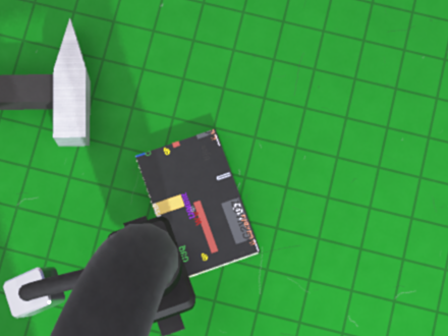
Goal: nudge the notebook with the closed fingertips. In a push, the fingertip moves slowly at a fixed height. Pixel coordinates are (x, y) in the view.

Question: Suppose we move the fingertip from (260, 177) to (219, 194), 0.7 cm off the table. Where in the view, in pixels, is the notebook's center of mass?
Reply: (197, 204)

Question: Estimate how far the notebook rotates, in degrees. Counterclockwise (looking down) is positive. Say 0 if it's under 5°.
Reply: 0
